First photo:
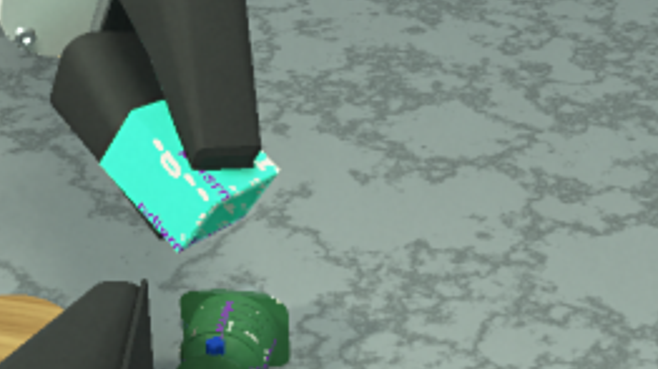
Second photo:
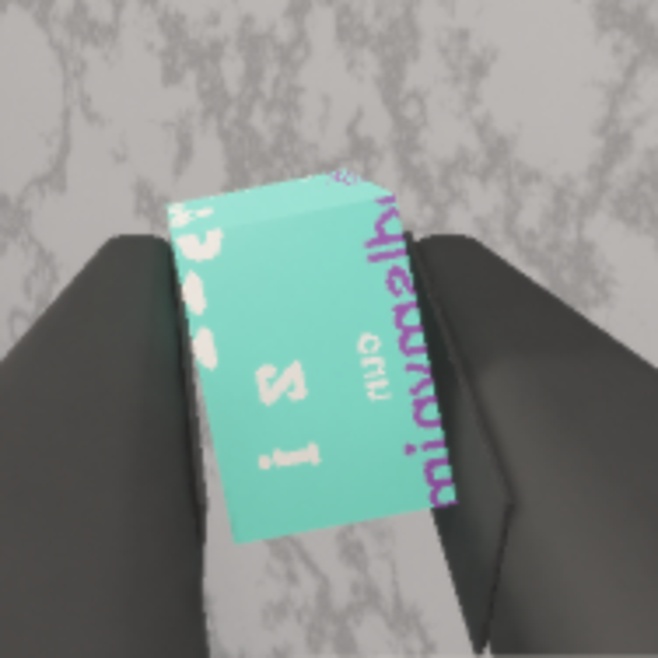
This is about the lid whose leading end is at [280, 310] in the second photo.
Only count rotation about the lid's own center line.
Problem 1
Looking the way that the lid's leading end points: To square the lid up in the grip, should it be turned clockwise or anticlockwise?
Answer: clockwise
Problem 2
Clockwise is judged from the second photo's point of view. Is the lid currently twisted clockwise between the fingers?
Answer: no
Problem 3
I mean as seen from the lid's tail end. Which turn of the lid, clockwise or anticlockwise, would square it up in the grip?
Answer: clockwise
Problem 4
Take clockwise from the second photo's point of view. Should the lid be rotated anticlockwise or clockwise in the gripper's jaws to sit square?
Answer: clockwise
